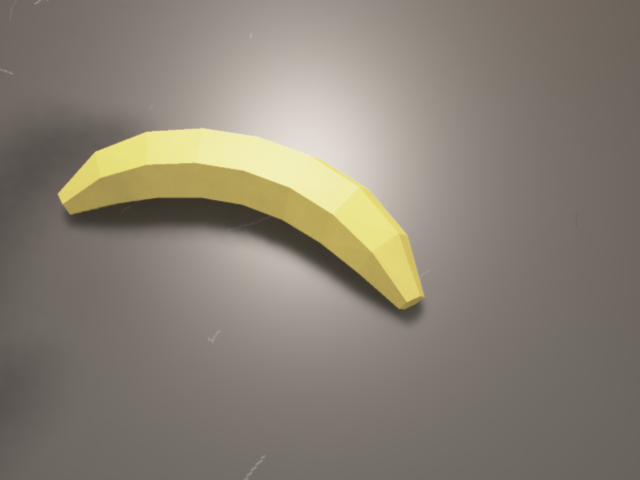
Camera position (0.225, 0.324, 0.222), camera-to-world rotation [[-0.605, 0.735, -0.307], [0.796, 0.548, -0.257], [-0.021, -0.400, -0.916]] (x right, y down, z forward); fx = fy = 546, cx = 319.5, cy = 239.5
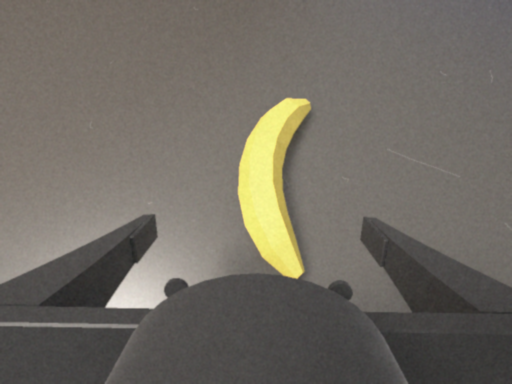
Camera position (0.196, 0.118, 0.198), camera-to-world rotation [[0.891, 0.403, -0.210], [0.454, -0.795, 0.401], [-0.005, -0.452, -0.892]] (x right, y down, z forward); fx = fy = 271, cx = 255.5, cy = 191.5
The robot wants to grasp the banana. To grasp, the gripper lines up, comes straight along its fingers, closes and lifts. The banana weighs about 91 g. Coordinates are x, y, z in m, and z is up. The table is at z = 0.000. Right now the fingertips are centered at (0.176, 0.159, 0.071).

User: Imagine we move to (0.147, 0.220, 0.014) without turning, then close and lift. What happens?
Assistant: It's held firmly, and lifts cleanly.

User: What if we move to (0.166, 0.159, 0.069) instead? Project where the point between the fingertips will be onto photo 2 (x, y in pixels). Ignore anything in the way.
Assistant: (240, 218)

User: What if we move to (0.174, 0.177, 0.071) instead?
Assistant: (269, 196)

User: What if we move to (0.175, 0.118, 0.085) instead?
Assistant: (207, 303)

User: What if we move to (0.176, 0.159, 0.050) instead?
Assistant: (258, 239)

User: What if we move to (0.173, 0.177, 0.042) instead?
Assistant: (266, 215)

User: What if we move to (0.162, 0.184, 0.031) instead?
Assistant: (256, 206)

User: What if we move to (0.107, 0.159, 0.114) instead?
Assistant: (106, 117)

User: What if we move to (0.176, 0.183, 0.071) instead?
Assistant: (278, 188)
